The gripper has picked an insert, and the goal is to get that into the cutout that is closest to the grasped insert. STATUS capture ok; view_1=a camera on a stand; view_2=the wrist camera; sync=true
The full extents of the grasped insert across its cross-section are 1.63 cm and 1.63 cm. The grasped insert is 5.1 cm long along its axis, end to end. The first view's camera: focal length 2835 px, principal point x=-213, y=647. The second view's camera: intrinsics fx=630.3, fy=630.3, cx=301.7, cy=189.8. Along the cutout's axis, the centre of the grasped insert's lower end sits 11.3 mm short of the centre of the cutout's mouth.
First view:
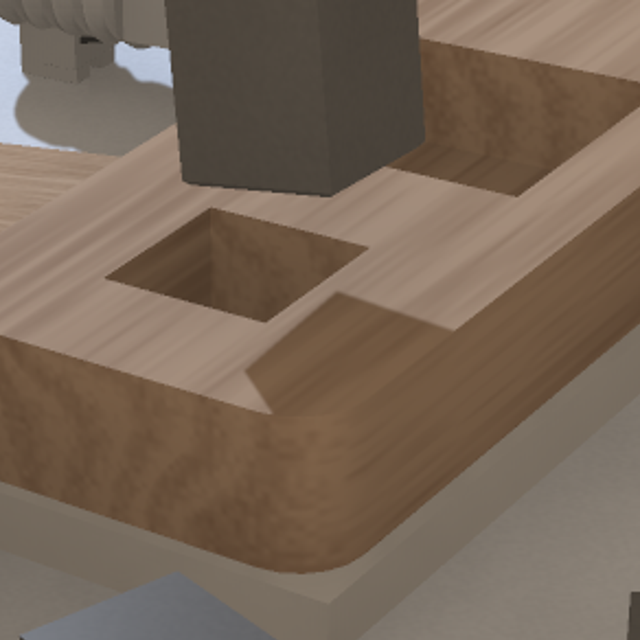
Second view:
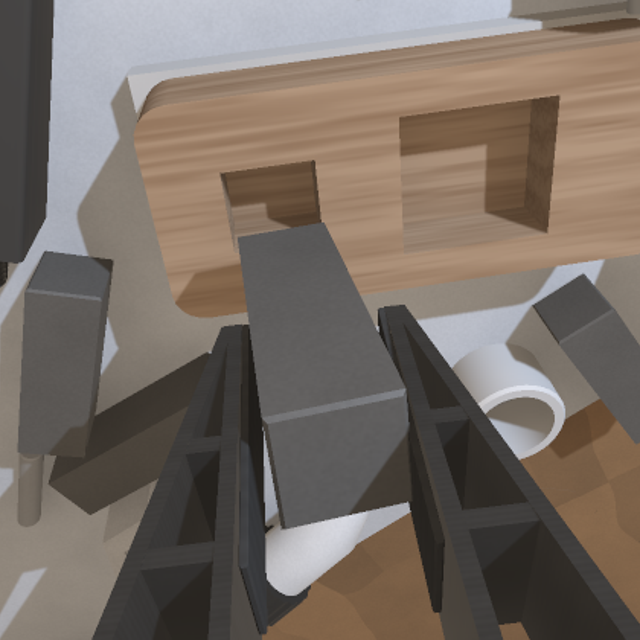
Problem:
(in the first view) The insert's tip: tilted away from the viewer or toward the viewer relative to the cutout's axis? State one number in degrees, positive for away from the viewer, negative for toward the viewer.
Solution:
-7

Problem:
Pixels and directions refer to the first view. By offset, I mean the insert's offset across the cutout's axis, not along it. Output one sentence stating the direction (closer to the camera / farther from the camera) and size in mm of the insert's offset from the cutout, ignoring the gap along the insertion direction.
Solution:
The insert is 3.0 mm closer to the camera.

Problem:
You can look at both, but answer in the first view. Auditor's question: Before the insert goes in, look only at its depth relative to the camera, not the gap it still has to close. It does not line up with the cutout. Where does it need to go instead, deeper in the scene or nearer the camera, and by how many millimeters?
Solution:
Deeper in the scene, 3.0 mm

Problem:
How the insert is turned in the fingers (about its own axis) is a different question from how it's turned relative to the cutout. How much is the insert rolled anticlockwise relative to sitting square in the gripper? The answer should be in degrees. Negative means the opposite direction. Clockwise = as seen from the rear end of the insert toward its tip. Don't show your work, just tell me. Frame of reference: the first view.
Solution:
1

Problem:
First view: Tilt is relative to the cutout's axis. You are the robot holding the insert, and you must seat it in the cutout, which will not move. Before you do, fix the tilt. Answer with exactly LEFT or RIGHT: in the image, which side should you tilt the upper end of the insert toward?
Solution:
RIGHT

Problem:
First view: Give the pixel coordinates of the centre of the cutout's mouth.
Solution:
x=236, y=262

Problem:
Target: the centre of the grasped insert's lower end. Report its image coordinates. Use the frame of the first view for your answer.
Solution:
x=304, y=166

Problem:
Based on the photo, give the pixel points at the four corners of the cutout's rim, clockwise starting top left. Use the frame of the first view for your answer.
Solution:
x=102, y=278, x=210, y=207, x=370, y=247, x=265, y=323

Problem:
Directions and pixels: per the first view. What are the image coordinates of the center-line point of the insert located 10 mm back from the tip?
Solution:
x=295, y=61

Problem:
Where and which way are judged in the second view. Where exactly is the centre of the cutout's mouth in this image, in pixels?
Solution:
x=273, y=208

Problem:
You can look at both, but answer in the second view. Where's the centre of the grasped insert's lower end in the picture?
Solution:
x=286, y=267

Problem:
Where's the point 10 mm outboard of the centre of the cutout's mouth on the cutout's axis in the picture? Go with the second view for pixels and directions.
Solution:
x=276, y=233

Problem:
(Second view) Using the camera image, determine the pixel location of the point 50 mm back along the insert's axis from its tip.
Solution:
x=340, y=455

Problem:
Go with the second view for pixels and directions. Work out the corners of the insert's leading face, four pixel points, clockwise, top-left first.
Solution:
x=240, y=238, x=321, y=224, x=329, y=295, x=252, y=309

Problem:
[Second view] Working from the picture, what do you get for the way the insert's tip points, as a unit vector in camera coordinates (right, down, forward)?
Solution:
[-0.15, -0.32, 0.94]

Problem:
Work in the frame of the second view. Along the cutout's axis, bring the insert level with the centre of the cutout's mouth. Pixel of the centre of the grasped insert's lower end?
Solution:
x=282, y=236

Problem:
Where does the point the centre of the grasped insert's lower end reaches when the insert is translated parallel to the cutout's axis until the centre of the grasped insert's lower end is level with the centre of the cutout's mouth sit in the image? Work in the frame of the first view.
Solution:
x=303, y=275
